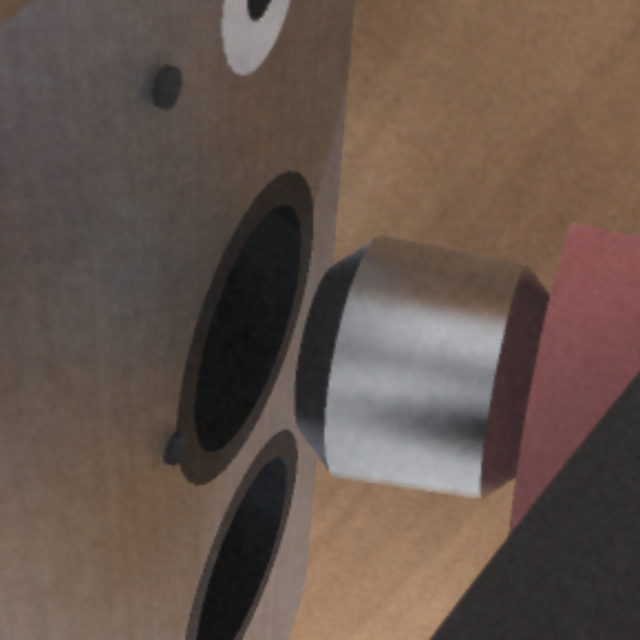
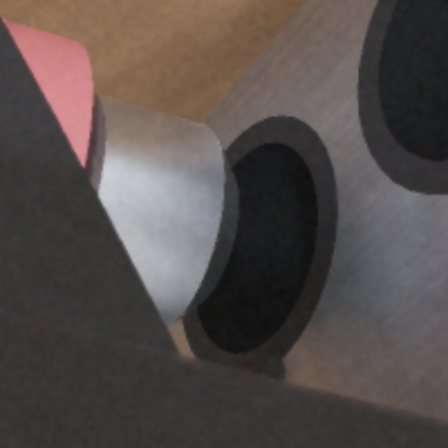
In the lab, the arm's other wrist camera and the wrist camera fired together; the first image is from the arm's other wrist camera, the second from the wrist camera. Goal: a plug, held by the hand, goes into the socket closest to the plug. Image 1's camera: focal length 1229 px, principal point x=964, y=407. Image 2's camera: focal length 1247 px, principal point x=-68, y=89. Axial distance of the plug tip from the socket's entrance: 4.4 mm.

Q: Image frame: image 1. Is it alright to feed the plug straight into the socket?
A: Not yet. Swing the plug's rear end 6 degrees toward the bottom of the picture, pivoting on its tip. Then guide it straight in.
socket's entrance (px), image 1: x=251, y=327
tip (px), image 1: x=322, y=349
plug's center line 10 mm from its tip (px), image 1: x=482, y=377
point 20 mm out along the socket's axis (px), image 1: x=562, y=411
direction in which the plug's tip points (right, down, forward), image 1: [-0.95, -0.18, -0.26]
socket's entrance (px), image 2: x=251, y=246
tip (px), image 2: x=202, y=234
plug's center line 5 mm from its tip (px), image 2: x=142, y=218
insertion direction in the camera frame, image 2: [0.92, 0.27, 0.27]
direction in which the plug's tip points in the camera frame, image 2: [0.95, 0.27, 0.17]
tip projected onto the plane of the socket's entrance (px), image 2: x=252, y=248
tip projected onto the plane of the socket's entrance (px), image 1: x=249, y=329

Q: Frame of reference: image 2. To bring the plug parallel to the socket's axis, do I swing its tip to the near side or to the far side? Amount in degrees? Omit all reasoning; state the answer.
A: 6 degrees to the far side

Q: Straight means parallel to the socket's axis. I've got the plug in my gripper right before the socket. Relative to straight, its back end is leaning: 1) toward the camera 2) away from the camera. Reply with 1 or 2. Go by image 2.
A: 2
